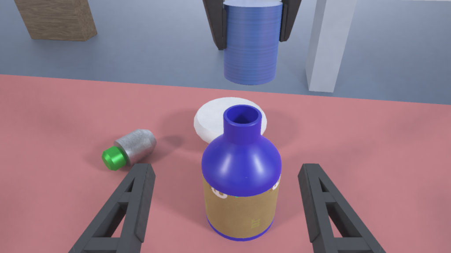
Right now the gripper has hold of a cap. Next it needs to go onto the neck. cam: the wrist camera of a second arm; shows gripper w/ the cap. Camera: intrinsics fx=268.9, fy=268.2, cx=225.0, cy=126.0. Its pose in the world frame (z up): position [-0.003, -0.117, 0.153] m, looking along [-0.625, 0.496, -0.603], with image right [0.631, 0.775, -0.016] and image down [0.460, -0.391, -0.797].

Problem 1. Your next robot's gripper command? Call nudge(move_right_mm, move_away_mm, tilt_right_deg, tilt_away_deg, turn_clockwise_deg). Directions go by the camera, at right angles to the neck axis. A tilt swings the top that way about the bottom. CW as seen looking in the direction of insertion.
nudge(-2.7, 2.8, 0, -5, 0)
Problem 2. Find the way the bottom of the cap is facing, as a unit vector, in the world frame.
[0.07, -0.07, -1.00]
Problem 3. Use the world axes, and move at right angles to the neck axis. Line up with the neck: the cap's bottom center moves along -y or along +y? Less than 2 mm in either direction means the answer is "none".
none
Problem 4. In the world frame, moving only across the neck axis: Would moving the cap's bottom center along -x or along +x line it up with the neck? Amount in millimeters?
3.9 mm -x
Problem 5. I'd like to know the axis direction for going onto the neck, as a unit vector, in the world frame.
[0.00, 0.00, -1.00]
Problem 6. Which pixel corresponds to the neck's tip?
(242, 114)
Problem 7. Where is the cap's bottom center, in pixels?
(249, 75)
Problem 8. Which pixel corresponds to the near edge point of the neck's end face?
(242, 125)
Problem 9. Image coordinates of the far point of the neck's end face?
(243, 104)
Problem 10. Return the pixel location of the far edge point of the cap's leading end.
(249, 66)
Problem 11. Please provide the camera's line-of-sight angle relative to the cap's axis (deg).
69
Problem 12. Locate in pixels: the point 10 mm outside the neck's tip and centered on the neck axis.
(242, 98)
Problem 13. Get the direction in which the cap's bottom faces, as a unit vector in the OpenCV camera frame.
[0.00, 0.85, 0.53]
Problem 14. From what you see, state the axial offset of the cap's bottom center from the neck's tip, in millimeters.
23.9
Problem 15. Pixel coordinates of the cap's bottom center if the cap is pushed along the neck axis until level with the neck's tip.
(247, 117)
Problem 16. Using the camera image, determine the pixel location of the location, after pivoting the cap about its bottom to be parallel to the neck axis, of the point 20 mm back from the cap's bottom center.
(251, 31)
